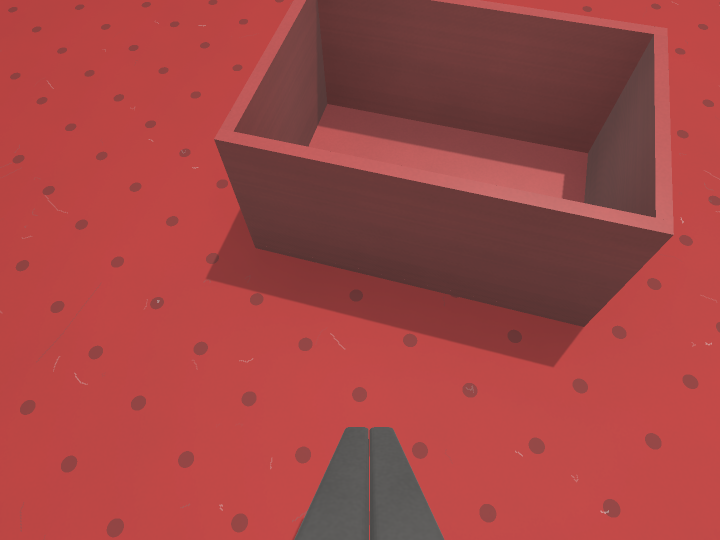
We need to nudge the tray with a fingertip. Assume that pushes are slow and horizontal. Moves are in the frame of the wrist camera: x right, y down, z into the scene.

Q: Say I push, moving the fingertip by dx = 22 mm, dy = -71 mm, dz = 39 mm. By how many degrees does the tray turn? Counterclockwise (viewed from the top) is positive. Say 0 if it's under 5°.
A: 0

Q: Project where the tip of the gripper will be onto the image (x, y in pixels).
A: (442, 148)

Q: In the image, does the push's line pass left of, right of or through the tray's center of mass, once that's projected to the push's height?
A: Through it

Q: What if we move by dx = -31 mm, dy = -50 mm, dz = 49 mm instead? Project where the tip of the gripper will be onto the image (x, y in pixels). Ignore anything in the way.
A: (266, 222)
